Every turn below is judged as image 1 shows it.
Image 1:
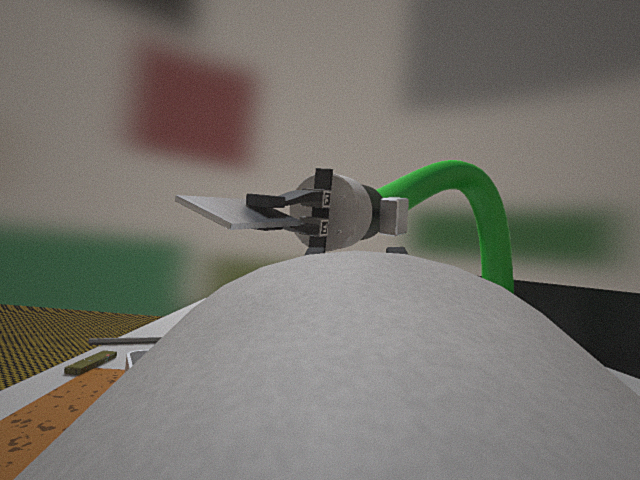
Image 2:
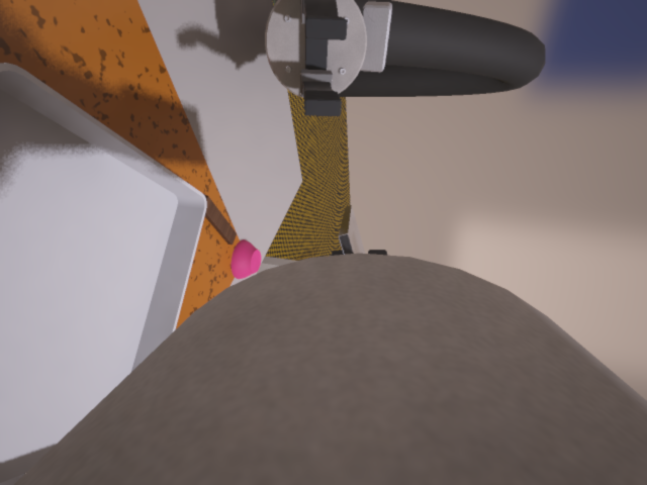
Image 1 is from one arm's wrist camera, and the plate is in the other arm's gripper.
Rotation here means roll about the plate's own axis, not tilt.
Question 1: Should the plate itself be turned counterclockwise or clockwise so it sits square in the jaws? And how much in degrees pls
Counterclockwise, 14 deg
